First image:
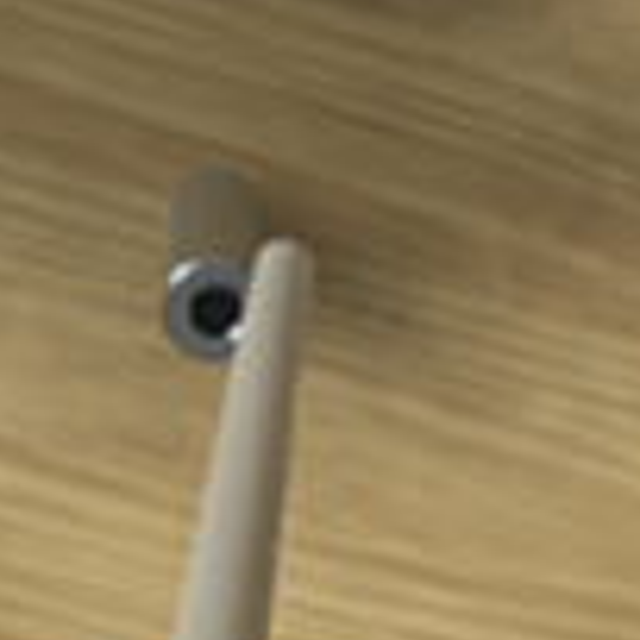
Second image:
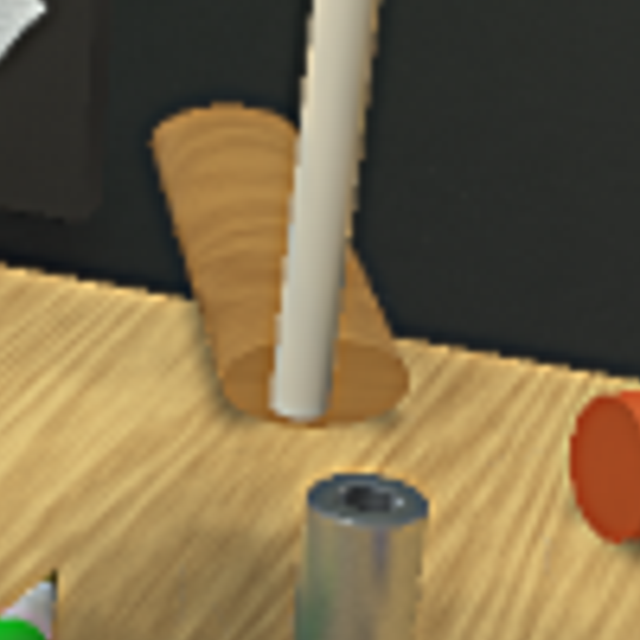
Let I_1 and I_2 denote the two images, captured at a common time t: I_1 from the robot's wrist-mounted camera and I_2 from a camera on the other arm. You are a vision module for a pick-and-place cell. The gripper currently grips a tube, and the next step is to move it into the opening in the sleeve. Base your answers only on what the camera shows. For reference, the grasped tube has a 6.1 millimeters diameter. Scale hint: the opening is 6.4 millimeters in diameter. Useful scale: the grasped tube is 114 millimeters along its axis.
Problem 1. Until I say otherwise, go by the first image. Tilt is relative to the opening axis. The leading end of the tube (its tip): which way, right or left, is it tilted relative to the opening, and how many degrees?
Right, 5°

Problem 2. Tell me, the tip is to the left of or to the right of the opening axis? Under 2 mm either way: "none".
Right

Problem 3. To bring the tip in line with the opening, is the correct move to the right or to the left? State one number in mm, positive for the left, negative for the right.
7.9

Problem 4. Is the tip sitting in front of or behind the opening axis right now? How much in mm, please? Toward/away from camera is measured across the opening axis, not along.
6.9 mm in front

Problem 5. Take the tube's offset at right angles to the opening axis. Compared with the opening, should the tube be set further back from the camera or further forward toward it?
Further back
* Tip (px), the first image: [284, 267]
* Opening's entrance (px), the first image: [216, 312]
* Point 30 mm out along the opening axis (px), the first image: [218, 414]
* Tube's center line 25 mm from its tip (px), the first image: [270, 348]
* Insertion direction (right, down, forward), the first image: [0.02, -0.25, 0.97]
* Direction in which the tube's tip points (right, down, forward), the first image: [0.12, -0.26, 0.96]
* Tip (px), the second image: [300, 404]
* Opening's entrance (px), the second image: [368, 497]
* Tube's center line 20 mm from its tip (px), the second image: [320, 226]
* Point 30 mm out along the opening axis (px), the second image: [401, 216]
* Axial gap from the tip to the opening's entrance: 6.7 mm
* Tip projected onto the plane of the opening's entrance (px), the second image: [293, 463]
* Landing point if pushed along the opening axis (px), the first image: [282, 249]
